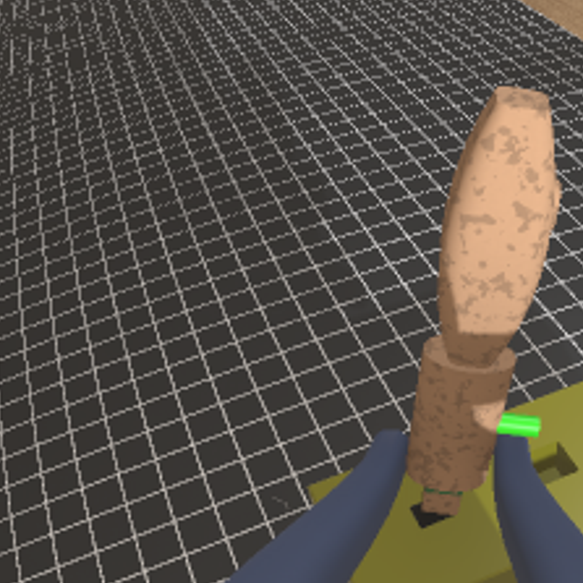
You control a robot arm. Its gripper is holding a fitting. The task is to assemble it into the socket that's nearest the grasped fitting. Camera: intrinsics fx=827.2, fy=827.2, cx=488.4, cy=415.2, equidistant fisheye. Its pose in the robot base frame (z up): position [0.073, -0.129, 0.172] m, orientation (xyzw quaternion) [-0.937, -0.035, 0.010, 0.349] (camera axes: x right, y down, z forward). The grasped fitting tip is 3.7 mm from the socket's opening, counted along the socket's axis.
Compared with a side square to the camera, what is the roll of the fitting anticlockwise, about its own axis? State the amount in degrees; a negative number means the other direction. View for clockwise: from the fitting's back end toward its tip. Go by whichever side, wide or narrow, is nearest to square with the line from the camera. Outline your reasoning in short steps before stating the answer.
Across its tip, its midline runs from [422, 501] to [457, 505]
Square to the camera, that would run from [422, 499] to [457, 506]
So it's rolled about 7° anticlockwise
Final answer: +7
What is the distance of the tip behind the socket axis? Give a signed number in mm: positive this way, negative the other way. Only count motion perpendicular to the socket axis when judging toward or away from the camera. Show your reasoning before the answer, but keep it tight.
Tip at [439, 503], socket at [432, 510]
Gap along the axis ≈ 3.7 mm
Pushed straight in, it lands at [440, 514]
Its miss has a component of 4.1 px toward the viewer
Scale that way ≈ 4.28 px/mm
Offset = 4.1 / 4.28 = 1.0 mm
Final answer: -1.0
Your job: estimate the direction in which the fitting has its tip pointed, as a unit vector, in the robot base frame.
[-0.16, -0.10, -0.98]
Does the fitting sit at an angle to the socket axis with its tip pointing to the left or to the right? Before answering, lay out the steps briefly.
Tip at [439, 503]
50 mm back along its center line: [483, 288]
If it were straight, that would be at [426, 303]
The difference has a component of 58.4 px to the right
At about 6.87 px/mm, that's 58.4 / 6.87 = 8.5 mm
Its back end leans asin(8.5 / 50) = 10° that way, so its tip points to the left
Final answer: left
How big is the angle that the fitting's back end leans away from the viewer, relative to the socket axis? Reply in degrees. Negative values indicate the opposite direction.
+4
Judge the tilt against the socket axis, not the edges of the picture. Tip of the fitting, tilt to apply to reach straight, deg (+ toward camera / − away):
-4°
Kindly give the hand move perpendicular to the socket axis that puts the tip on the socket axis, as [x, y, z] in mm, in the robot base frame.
[-1.7, 0.7, 0.0]
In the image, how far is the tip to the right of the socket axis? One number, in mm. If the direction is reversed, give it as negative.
+1.5
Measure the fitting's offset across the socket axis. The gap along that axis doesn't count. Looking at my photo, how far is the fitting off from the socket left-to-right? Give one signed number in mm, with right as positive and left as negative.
+1.5 mm
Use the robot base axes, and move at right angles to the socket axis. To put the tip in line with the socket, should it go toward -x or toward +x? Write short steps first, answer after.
Move to the right ≈ -1.5 mm, along [0.98, 0.17, 0.00]
Move away from the viewer ≈ 1.0 mm, along [-0.17, 0.98, 0.00]
x: -1.5 × 0.98 + 1.0 × -0.17 = -1.6 mm
Final answer: -x
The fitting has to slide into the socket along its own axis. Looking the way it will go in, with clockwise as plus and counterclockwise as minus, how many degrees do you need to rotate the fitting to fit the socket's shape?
-27°
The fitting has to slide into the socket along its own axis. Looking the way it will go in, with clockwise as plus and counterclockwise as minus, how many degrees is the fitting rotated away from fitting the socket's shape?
+27°
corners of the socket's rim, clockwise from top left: [410, 507], [443, 494], [455, 514], [421, 528]
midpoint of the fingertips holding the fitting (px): [451, 448]
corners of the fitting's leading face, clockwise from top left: [422, 491], [457, 495], [457, 515], [421, 511]
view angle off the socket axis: 34 degrees
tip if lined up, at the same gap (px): [431, 499]
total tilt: 11 degrees
